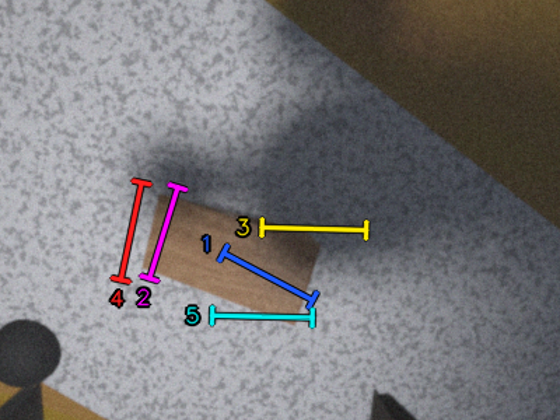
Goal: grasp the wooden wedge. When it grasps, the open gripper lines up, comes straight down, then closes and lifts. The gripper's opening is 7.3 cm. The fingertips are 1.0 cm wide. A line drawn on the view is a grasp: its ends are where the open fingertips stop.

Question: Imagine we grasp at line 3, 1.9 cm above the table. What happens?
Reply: A finger hits the wooden wedge on the way in.
